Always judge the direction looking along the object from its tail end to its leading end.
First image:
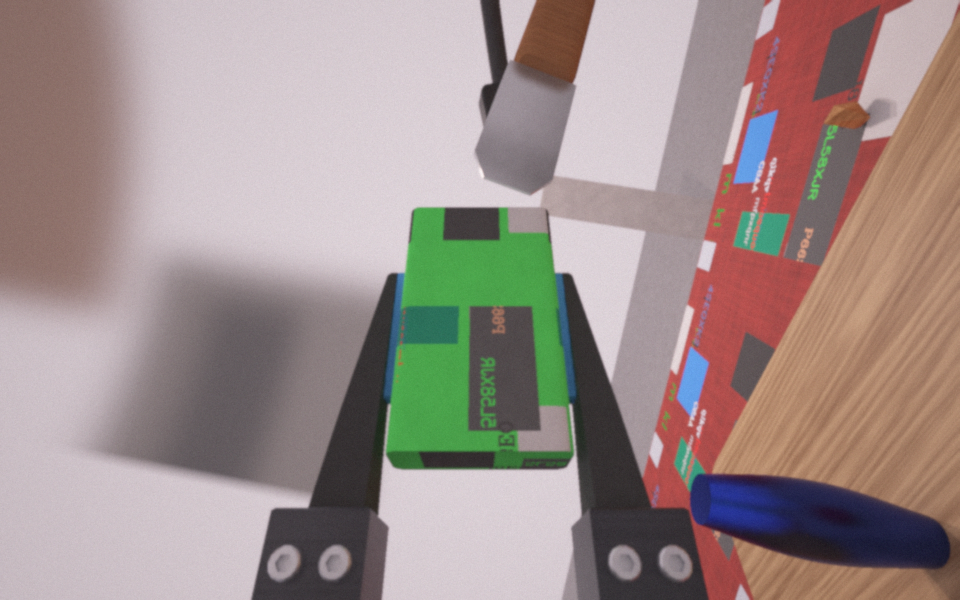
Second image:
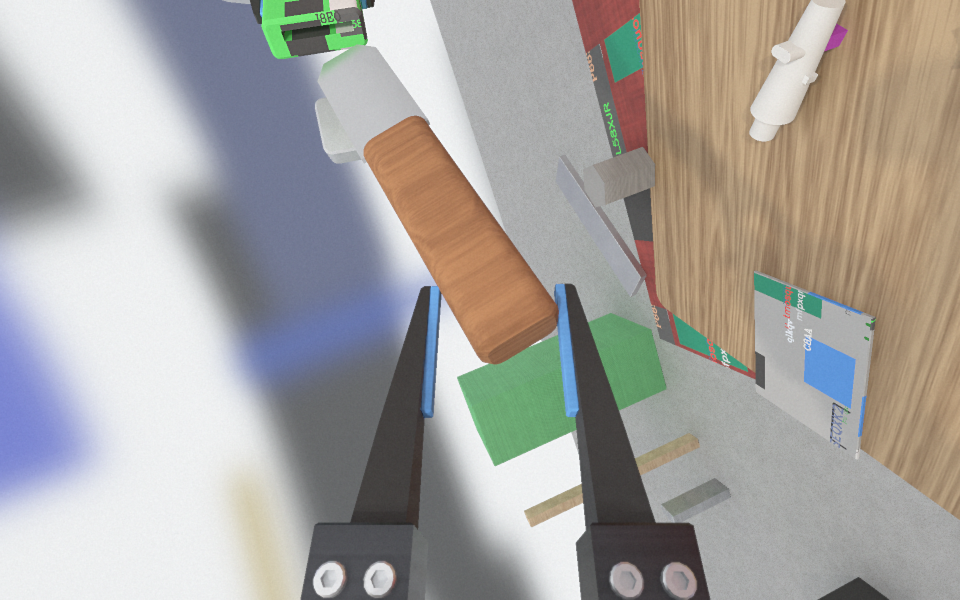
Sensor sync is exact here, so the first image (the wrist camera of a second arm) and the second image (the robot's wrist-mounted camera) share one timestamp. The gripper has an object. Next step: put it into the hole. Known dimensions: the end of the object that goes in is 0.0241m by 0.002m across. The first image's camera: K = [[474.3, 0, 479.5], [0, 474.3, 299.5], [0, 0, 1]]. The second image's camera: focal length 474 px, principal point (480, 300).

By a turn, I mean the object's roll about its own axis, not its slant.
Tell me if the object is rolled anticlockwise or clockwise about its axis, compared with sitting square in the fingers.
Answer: anticlockwise

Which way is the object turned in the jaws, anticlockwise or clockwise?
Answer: anticlockwise

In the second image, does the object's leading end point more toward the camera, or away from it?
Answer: away
